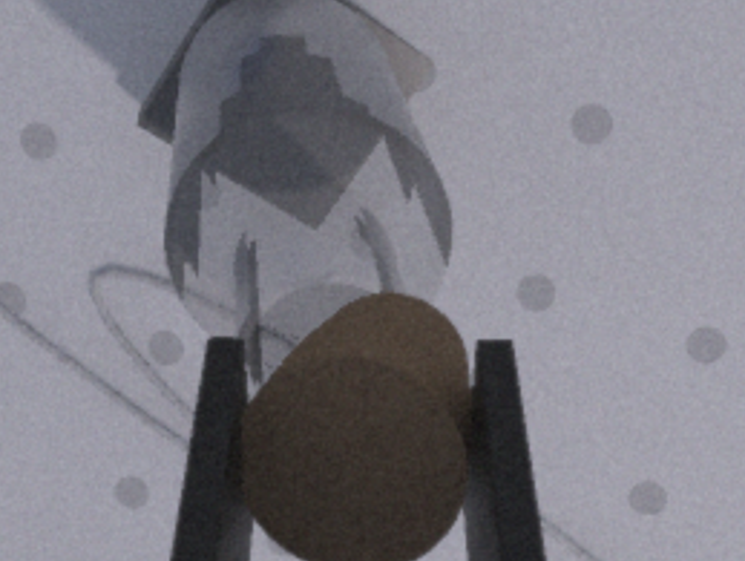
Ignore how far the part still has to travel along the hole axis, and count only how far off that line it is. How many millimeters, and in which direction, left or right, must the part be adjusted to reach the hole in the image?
7.0 mm, left
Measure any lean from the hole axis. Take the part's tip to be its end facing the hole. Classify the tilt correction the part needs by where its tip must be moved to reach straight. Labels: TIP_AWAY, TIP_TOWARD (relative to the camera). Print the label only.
TIP_TOWARD
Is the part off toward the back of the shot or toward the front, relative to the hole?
Toward the front
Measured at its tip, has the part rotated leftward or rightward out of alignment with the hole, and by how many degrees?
Rightward, 14°
